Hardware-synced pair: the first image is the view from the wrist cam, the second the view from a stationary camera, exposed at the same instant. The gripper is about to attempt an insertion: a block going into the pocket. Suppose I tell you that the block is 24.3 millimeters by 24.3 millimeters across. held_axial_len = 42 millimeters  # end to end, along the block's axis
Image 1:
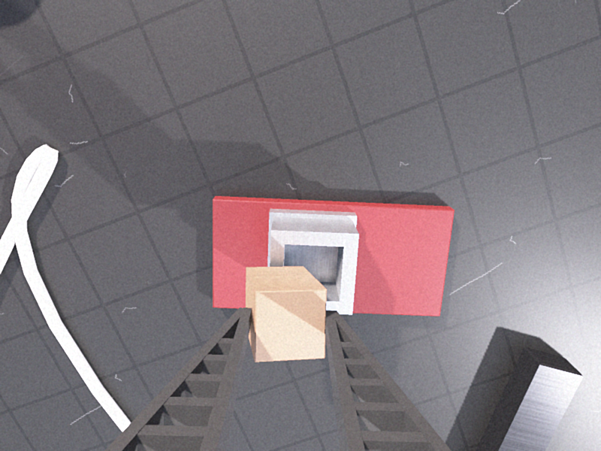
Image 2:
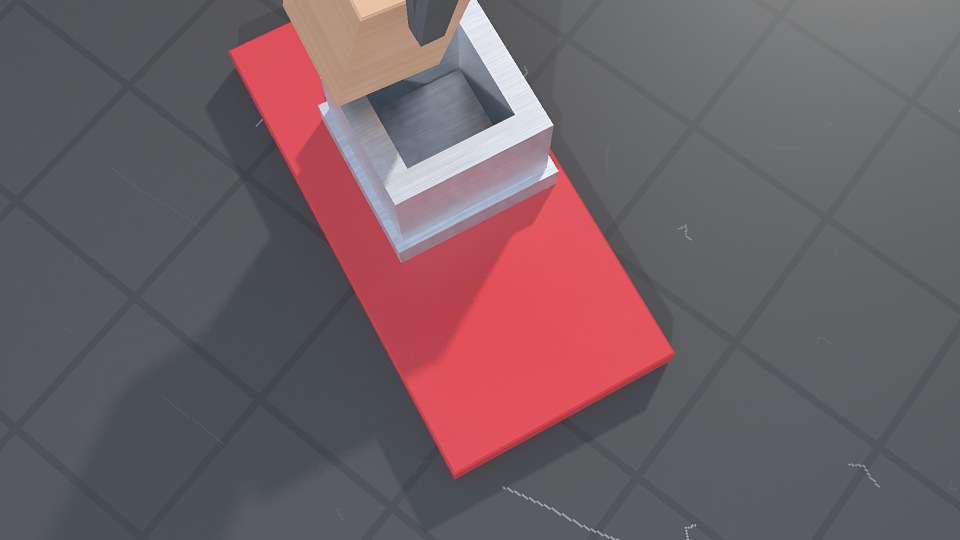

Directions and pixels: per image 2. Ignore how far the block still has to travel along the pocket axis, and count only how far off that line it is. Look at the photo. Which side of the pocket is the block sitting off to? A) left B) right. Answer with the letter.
A
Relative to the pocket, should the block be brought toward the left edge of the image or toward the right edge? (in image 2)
It should be brought toward the right edge.
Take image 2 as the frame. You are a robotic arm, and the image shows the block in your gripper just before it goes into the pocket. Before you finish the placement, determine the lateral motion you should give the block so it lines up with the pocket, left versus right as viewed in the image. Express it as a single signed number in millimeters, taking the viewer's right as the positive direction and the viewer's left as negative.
+13.1 mm
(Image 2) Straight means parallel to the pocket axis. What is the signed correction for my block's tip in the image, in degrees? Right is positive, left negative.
12.1°
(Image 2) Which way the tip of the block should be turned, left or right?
It should be turned to the right.
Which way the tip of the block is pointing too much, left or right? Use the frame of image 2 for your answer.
It points too much to the left.
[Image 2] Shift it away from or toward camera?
Toward
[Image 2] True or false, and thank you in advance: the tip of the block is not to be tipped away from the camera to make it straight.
True
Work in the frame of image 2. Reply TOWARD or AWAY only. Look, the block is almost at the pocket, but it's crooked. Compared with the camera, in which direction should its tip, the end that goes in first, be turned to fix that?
TOWARD
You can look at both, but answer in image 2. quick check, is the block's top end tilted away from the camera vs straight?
no
